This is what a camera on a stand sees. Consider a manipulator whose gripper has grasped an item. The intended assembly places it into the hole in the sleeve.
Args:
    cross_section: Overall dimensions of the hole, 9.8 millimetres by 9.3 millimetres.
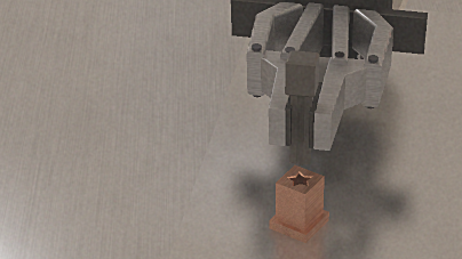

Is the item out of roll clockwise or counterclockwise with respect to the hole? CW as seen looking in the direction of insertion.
Counterclockwise
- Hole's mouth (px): [300, 179]
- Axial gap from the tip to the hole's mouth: 9.2 mm

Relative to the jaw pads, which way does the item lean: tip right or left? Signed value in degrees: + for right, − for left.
0.7

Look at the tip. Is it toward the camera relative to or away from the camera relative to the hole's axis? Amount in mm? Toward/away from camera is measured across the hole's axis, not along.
Away, 0.1 mm

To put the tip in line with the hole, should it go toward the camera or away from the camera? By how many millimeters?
Toward, 0.1 mm
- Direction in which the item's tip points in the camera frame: [-0.05, 0.82, 0.57]
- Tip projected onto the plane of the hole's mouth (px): [300, 179]
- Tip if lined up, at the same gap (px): [300, 162]
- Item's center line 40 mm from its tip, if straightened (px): [301, 82]
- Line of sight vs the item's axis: 60.9 degrees

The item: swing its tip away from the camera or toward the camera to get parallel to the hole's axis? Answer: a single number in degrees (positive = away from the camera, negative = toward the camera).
6.5

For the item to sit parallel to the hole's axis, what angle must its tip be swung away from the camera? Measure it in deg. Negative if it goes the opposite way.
6.5
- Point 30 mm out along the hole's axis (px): [300, 122]

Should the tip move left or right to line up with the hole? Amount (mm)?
Left, 0.1 mm
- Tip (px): [300, 162]
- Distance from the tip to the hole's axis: 0.1 mm
